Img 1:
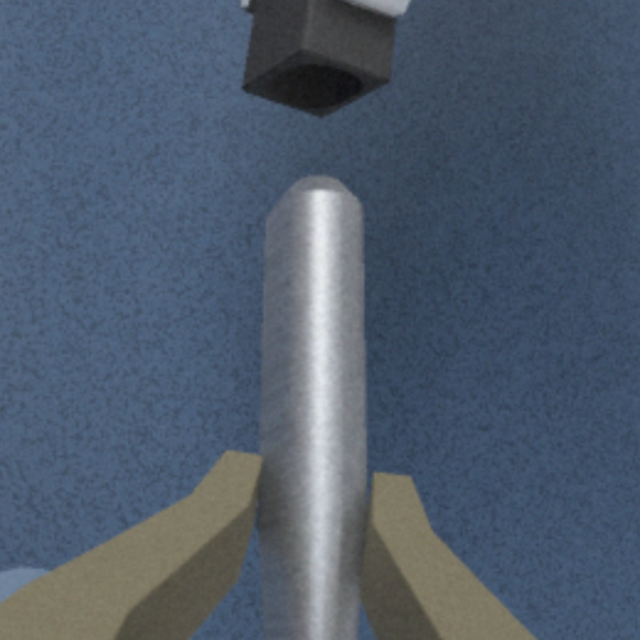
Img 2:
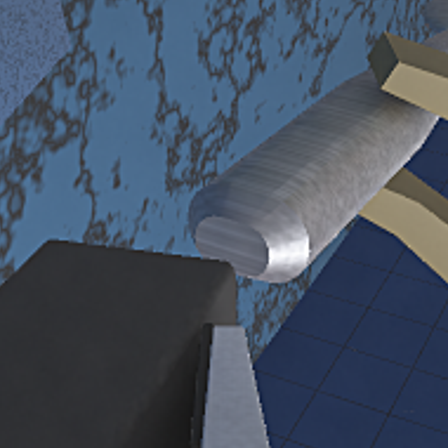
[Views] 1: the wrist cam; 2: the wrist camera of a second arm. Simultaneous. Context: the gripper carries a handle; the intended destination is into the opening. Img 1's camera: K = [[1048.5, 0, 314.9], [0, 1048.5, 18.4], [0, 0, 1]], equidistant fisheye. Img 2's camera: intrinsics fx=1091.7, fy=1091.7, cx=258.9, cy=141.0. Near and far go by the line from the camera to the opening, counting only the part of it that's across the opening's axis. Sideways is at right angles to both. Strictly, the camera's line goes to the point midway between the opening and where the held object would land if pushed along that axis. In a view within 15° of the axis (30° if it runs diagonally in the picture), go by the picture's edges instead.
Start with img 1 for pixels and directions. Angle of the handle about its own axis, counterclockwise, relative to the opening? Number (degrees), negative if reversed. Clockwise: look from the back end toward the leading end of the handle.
5
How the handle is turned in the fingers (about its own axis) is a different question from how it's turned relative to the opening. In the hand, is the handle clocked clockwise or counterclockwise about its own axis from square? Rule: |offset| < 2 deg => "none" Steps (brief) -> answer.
Across its leading end, its midline runs from [291, 186] to [335, 196]
Square in the fingers, that would run from [289, 190] to [338, 191]
So it's rolled about 24° clockwise
=> Clockwise
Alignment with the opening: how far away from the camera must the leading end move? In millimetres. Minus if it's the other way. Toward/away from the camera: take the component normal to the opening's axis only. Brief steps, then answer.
Img 1: leading end at [313, 191], opening at [313, 87]
Img 2: leading end at [231, 246], opening at [141, 316]
Let g be the gap along the axis, d the offset away from img 1's camera, and s the offset to the right in img 1
s ≈ 2.1 mm
In img 1 it looks 15.0 mm out along the axis: 0.92 g + 0.4 d = 15.0
In img 2 it looks 3.8 mm across the axis (right is positive): -0.99 d - 0.1 s = 3.8
Solving: g = 18.1 mm, d = -4.1 mm
=> 4.1
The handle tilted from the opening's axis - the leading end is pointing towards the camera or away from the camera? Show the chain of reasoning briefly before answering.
If it were straight, the handle would be seen about 72° from end-on
It's seen about 63° from end-on
Its back end leans 72 - 63 = 9° towards the camera, so its leading end points away from the camera
=> Away
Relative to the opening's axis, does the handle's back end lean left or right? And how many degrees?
Right, 6 deg
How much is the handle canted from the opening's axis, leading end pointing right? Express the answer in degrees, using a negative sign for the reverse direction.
-6
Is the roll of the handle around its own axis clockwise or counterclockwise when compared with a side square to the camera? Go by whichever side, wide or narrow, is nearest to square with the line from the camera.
Clockwise
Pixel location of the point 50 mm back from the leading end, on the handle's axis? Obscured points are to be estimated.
[311, 535]
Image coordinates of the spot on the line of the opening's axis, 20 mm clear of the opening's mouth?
[297, 209]
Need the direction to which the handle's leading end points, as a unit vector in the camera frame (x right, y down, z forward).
[0.01, -0.80, 0.60]
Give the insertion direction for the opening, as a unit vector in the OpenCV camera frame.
[0.12, -0.88, 0.46]
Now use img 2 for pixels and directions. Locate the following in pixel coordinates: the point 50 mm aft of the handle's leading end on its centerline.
[380, 115]
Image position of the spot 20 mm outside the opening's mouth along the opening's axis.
[200, 235]
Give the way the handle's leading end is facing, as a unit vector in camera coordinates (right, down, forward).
[-0.44, 0.33, -0.83]
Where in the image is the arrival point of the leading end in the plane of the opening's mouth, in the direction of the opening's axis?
[181, 322]
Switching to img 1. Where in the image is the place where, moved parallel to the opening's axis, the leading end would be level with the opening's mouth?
[328, 78]
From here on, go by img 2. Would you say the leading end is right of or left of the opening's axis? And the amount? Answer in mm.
Right, 3.8 mm
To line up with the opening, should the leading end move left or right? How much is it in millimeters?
Left, 3.8 mm
